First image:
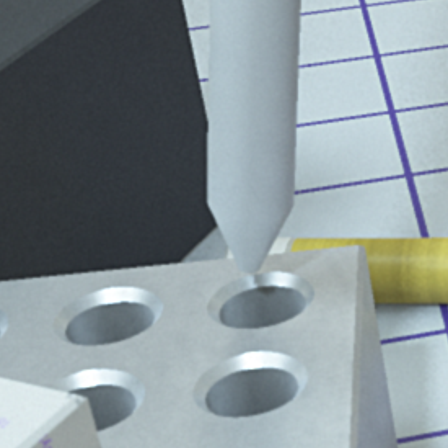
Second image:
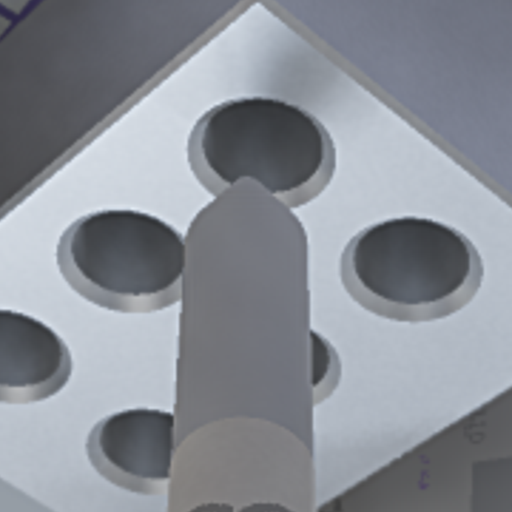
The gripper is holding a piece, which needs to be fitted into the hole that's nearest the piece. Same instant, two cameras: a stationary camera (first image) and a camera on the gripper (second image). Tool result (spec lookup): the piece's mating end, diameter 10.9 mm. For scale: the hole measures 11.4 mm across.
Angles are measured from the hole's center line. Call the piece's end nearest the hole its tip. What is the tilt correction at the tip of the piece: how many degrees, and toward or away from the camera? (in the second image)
10.4° toward the camera
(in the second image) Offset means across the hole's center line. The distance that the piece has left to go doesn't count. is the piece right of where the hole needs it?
no
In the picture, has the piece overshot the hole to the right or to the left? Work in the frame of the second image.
It has overshot to the left.
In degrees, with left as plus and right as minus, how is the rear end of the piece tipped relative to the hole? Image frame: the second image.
-3.9°
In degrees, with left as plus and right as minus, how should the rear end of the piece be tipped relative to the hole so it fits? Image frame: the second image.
+3.9°
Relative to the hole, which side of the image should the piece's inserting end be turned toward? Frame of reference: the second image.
Right
